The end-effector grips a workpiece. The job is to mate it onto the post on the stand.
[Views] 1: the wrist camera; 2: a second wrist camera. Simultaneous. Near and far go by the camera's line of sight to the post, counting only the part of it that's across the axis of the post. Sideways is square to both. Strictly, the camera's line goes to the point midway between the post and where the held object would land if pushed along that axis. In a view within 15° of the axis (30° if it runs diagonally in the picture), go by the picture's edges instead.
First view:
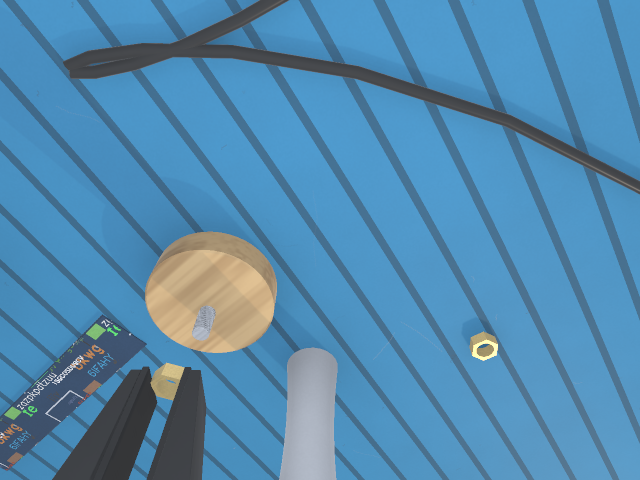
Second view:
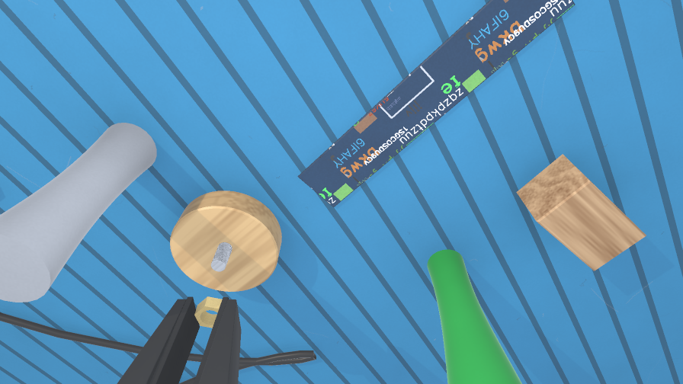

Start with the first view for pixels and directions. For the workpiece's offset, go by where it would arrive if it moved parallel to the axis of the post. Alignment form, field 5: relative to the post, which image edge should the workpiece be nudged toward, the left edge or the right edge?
Right edge

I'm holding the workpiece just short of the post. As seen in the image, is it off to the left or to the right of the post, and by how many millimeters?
To the left, 3.7 mm
